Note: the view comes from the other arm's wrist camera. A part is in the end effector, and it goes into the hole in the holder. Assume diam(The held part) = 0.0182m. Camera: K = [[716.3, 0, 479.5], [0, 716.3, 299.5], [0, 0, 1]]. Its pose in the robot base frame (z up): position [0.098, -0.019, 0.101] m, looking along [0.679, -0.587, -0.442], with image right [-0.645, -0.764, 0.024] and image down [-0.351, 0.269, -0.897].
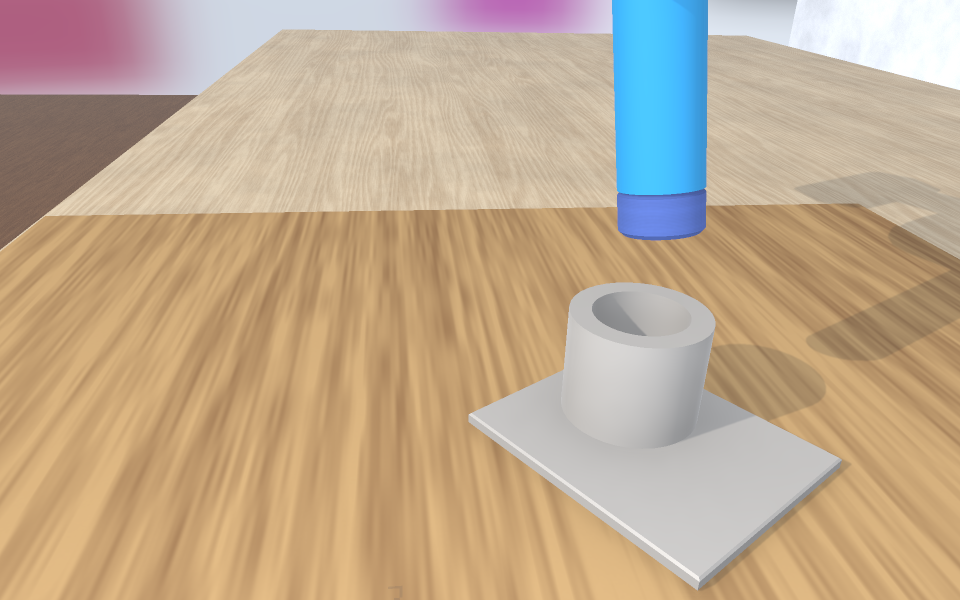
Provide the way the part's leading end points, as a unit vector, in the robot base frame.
[-0.20, 0.03, -0.98]
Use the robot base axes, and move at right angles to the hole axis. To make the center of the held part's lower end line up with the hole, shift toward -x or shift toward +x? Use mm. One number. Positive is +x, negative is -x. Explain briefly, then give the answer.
Move to the right ≈ -1.8 mm, along [-0.82, -0.57, 0.00]
Move further from the camera ≈ -1.6 mm, along [0.57, -0.82, 0.00]
x: -1.8 × -0.82 + -1.6 × 0.57 = 0.6 mm
Answer: 0.6
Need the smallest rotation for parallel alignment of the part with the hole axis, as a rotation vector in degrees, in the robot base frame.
[-2, -11, 0]
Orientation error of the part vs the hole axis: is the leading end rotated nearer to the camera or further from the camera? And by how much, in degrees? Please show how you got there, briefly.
If it were straight, the part would be seen about 70° from end-on
It's seen about 78° from end-on
Its top leans 78 - 70 = 8° further from the camera, so its leading end points nearer to the camera
Answer: nearer, 8°
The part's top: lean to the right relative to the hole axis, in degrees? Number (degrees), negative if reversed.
-8
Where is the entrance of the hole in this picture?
(641, 312)
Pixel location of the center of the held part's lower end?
(661, 232)
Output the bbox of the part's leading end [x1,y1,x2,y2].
[622, 224, 700, 240]
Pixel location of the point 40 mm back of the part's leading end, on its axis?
(659, 33)
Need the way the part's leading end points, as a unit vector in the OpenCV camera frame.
[0.08, 0.96, 0.28]
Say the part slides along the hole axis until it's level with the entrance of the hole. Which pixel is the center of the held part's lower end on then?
(649, 310)
